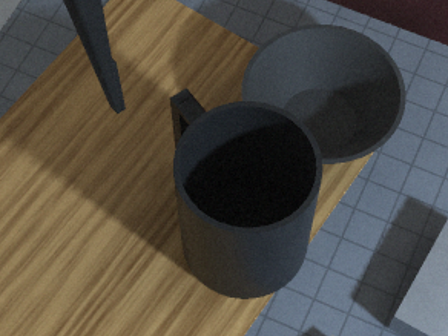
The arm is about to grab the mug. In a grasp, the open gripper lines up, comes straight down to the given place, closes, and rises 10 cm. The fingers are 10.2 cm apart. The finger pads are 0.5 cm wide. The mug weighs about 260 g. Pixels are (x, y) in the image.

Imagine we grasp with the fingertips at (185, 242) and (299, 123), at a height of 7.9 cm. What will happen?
It's held firmly, and lifts cleanly.
